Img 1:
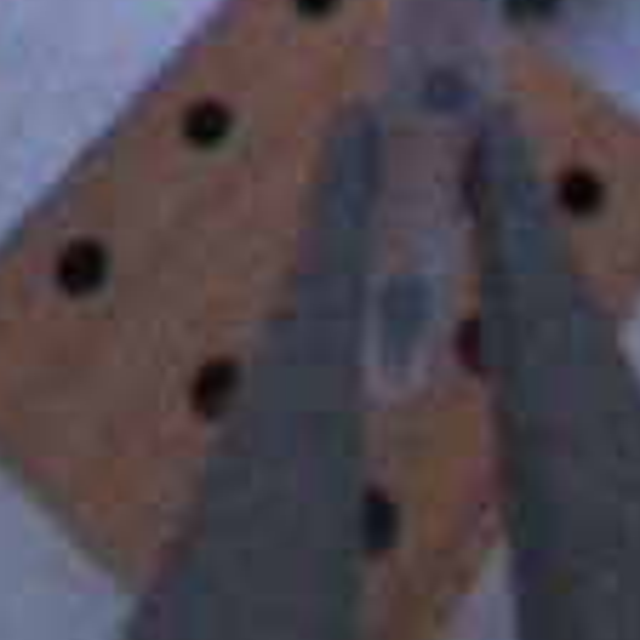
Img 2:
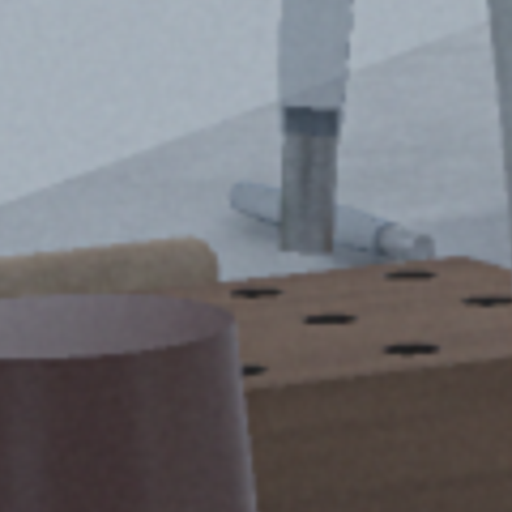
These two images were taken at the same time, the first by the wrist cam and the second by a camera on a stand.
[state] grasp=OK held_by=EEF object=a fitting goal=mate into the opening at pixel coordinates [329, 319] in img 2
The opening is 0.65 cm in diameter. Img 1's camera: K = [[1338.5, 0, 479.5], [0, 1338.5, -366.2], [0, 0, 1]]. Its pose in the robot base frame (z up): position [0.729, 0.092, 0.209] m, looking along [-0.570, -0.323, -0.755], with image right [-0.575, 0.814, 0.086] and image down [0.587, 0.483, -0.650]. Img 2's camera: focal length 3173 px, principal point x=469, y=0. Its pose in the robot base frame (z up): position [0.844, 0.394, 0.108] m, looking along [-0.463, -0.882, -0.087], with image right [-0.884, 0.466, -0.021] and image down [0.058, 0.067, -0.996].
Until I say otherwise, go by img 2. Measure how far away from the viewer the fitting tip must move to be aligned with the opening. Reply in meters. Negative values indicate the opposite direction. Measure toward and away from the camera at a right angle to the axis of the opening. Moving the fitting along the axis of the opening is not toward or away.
+0.018

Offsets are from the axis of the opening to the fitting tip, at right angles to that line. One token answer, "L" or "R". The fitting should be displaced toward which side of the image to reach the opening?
R

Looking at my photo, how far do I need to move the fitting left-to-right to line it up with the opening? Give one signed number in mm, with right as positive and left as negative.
+3 mm

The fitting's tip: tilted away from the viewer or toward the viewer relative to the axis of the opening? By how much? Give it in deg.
Toward, 6°

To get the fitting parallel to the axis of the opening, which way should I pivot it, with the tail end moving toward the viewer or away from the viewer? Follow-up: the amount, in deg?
Toward, 6°

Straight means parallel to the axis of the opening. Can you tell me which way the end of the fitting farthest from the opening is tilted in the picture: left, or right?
Right

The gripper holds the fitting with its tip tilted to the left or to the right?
The tip is tilted to the left.
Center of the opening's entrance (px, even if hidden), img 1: x=338, y=228
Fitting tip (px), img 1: x=394, y=368
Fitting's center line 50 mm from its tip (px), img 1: x=424, y=134
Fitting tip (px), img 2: x=305, y=251
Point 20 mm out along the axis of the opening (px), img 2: x=325, y=150
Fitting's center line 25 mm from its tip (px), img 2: x=315, y=26
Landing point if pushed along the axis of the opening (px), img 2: x=308, y=351
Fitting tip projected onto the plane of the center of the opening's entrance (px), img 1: x=390, y=391

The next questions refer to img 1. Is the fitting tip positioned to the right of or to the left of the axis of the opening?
Right

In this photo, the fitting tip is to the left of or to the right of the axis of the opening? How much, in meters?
Right, 0.007 m
